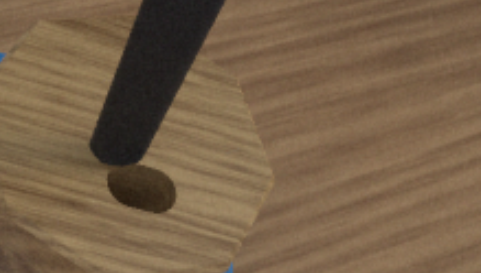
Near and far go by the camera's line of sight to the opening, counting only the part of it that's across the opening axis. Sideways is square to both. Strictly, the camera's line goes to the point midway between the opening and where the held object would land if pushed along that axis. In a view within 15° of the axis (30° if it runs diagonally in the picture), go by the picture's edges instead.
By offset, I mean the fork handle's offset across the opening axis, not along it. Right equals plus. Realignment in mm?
9.1 mm
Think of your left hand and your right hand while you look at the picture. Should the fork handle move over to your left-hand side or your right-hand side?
It should move over to the right-hand side.
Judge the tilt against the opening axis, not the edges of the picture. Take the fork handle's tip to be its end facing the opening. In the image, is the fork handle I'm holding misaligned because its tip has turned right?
Yes
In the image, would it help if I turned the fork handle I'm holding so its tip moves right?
No
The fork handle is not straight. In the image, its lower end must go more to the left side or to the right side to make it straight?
left
